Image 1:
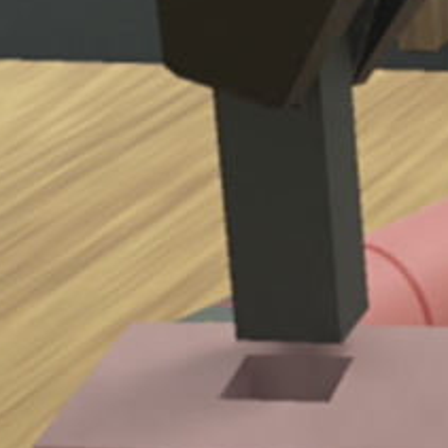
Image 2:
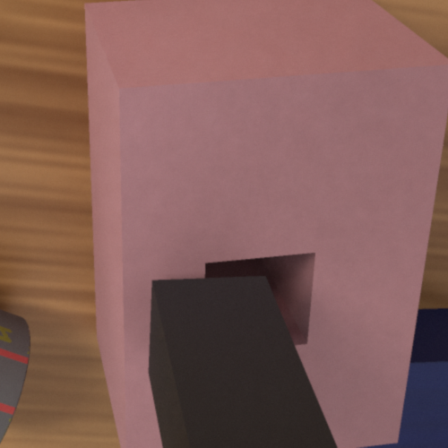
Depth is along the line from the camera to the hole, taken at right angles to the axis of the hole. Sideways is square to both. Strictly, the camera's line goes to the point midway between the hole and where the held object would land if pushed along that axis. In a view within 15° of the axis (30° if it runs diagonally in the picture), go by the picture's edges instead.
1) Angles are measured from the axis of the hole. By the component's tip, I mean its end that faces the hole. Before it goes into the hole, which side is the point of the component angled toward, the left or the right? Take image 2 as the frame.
It's angled toward the right.
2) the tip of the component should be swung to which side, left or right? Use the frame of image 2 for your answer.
left
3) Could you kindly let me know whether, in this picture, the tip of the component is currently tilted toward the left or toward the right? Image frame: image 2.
The tip is tilted toward the right.
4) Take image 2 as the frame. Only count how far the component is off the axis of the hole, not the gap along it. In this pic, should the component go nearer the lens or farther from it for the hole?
Farther
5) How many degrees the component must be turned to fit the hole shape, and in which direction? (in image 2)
2° counterclockwise
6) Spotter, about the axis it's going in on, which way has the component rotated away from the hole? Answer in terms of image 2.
Clockwise
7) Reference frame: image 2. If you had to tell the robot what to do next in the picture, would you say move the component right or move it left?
I'd say move it right.
